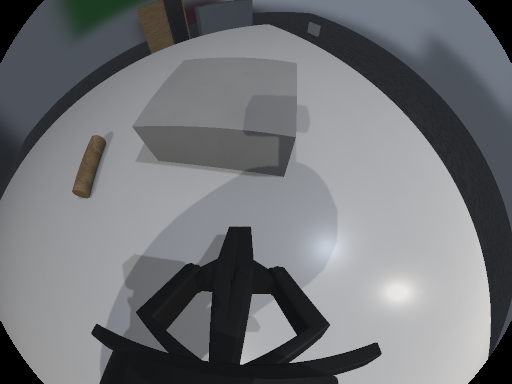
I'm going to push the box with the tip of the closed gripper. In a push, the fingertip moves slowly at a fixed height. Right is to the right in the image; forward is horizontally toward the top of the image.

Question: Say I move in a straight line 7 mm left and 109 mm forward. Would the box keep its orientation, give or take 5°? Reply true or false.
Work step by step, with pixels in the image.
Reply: The push goes from [240, 233] to [237, 115].
In the image, it goes mostly up.
The center of mass is at [225, 105].
The push's line passes right of the center of mass.
Pushing up, right of the center of mass, turns it counterclockwise.
Answer: false
